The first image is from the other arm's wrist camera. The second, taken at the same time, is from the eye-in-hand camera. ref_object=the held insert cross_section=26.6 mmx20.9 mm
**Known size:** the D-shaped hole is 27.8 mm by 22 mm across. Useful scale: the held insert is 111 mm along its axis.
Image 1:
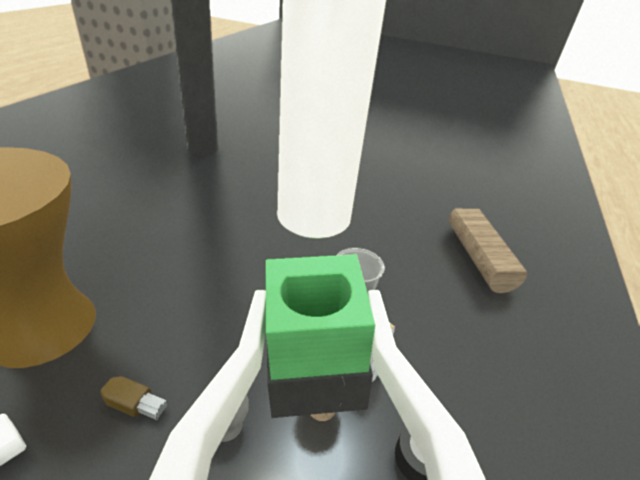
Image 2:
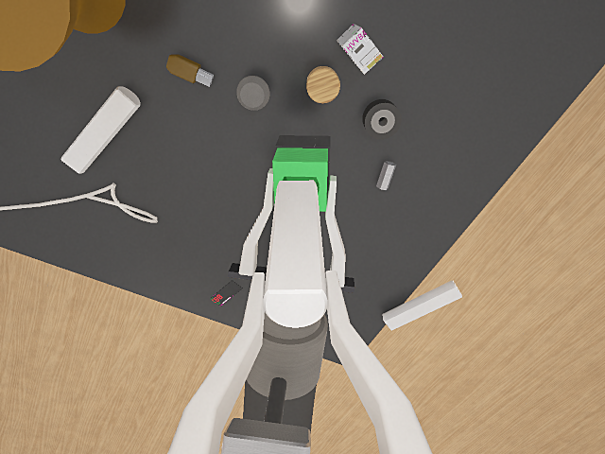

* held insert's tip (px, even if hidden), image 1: (313, 217)
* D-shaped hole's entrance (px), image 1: (316, 289)
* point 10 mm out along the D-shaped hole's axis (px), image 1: (316, 270)
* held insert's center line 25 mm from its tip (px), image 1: (319, 155)
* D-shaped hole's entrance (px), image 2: (300, 187)
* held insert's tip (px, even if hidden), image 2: (297, 190)
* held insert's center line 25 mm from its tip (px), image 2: (296, 208)
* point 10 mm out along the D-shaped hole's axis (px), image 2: (299, 193)
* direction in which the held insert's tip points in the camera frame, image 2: [0.00, -0.51, 0.86]
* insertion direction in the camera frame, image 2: [0.07, -0.52, 0.85]
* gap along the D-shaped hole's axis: 26.6 mm
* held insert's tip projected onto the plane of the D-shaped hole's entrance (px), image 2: (300, 174)
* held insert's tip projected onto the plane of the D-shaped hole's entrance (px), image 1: (313, 271)
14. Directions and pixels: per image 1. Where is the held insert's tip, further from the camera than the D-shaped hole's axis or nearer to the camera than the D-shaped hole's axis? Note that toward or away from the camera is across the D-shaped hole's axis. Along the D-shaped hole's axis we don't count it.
further
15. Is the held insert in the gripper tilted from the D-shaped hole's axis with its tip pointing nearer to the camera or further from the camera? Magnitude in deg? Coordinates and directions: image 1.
1° nearer
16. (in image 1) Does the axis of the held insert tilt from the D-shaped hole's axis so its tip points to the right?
no
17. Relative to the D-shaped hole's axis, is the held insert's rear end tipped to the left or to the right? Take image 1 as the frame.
right
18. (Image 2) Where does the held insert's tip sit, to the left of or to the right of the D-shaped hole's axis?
left
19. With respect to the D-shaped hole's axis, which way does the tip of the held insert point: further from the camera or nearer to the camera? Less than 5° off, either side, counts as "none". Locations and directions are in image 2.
none
